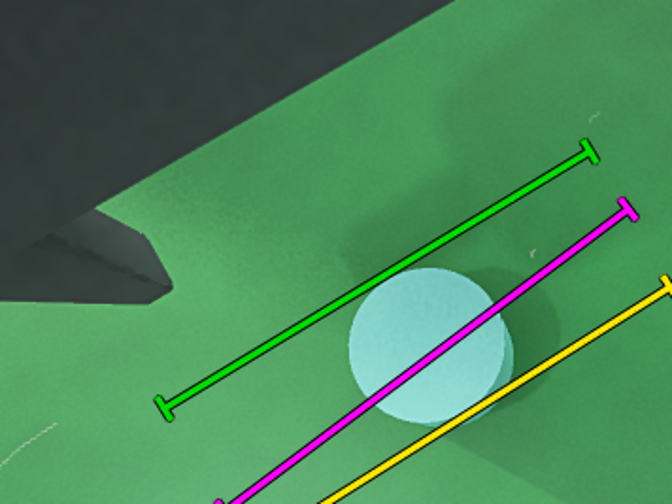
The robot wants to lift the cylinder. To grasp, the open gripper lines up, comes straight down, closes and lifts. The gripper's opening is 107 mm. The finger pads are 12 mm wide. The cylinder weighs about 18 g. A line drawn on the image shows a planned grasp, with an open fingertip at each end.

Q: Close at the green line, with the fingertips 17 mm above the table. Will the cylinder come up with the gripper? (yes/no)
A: no
